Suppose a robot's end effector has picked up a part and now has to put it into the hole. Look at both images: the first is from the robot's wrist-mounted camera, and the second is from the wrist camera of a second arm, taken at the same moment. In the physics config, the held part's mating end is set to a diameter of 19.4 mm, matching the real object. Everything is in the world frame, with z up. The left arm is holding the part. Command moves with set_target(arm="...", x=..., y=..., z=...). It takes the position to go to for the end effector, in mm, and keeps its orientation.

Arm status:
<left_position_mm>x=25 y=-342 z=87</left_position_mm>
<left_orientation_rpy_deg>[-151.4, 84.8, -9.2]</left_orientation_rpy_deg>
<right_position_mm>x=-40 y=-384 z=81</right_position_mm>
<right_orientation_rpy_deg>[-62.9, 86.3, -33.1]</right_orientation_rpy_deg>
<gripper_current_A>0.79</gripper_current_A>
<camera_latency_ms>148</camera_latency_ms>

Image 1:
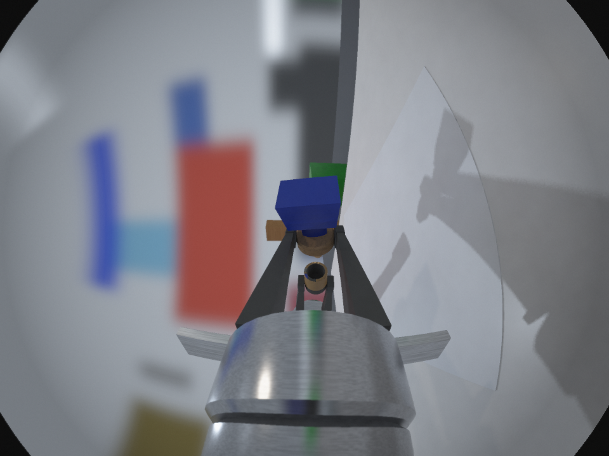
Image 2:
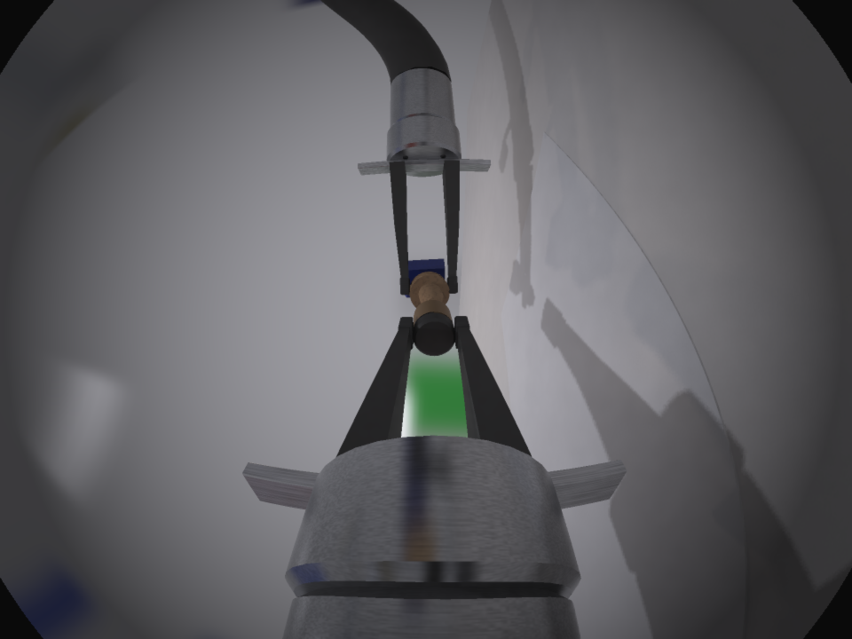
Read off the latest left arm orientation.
[-151.4, 84.8, -9.2]
